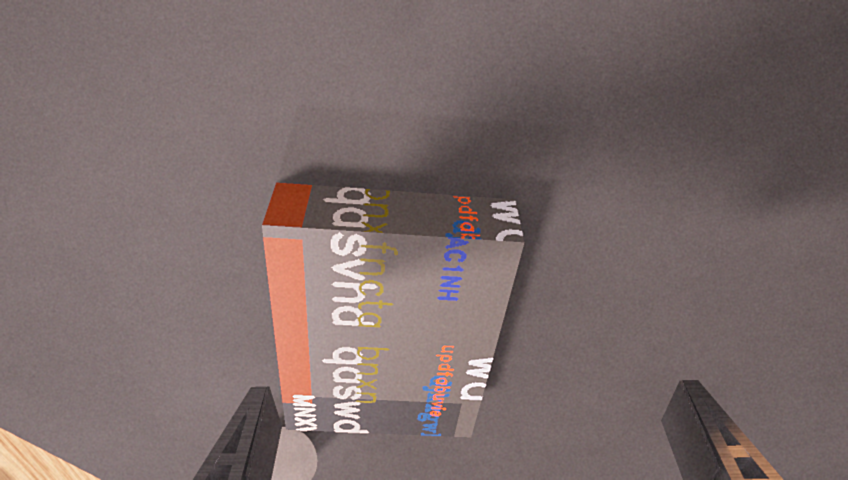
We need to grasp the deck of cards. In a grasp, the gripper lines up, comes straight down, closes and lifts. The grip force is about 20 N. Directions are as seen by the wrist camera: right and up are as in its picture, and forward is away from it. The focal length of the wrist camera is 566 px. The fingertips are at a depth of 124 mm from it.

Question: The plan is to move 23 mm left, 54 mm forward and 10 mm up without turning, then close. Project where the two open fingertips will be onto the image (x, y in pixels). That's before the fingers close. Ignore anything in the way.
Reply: (250, 324) and (523, 320)

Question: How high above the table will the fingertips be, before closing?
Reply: 7 mm

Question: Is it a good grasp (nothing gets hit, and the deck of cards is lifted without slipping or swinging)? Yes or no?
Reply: Yes
